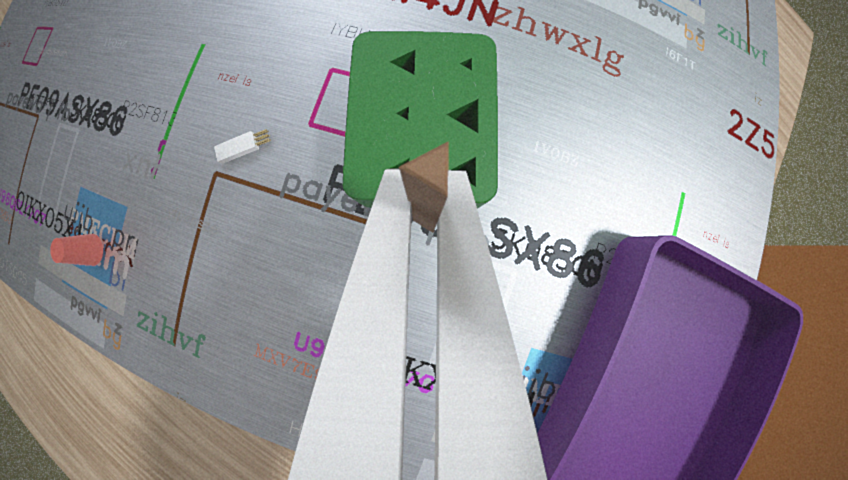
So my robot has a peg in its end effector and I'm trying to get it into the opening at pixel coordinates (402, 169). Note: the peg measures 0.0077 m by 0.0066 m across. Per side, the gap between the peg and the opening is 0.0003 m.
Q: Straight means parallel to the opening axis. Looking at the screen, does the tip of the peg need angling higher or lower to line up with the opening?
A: Higher
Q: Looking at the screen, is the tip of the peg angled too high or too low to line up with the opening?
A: Too low
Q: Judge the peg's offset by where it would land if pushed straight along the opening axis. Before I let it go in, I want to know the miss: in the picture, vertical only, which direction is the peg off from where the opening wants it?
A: Down
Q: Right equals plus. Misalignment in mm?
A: 9 mm
